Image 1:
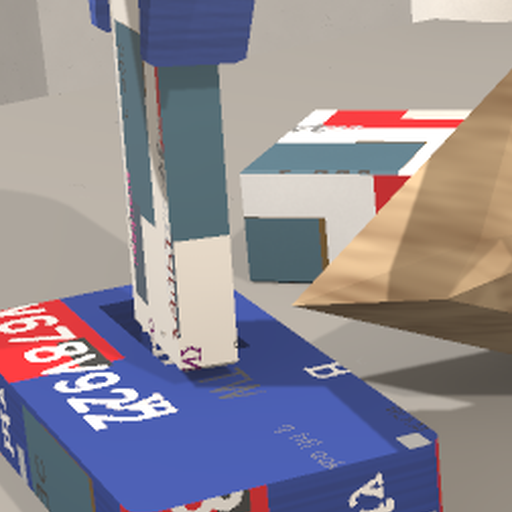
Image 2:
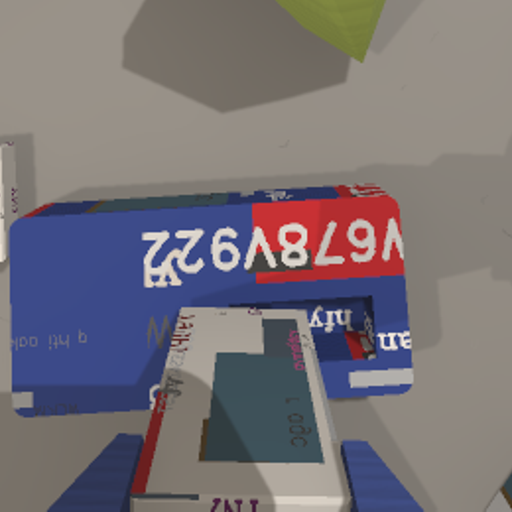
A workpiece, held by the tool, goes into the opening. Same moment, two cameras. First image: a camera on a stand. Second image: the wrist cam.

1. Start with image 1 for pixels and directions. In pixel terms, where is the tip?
(185, 342)
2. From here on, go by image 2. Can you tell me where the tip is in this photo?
(242, 327)
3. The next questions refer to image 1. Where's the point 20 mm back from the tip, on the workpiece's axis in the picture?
(175, 214)
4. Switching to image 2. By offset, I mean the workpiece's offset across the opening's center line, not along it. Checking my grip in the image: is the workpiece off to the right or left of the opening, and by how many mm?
Left, 13.4 mm
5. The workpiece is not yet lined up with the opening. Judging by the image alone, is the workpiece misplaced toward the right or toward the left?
Toward the left
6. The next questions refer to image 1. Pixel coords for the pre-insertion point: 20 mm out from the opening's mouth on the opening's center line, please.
(158, 203)
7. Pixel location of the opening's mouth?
(171, 325)
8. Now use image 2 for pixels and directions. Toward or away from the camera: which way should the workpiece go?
Away from the camera
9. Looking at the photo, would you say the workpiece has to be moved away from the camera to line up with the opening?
Yes
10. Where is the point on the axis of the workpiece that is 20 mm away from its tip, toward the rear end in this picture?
(242, 377)
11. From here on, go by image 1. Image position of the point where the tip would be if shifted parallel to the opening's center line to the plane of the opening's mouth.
(186, 353)
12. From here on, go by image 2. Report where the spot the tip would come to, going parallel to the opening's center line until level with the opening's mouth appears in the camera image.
(243, 323)
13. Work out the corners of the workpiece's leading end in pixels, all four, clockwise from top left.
(184, 308), (302, 311), (301, 345), (182, 342)
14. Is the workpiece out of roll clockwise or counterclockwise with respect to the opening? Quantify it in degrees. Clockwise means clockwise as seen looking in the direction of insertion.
5 deg clockwise
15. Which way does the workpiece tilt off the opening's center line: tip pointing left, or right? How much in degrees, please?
1 deg left
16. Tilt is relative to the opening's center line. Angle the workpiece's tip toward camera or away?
away
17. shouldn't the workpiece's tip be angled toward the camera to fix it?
no
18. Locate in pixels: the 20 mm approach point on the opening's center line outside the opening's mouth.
(311, 378)
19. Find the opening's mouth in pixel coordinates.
(302, 331)
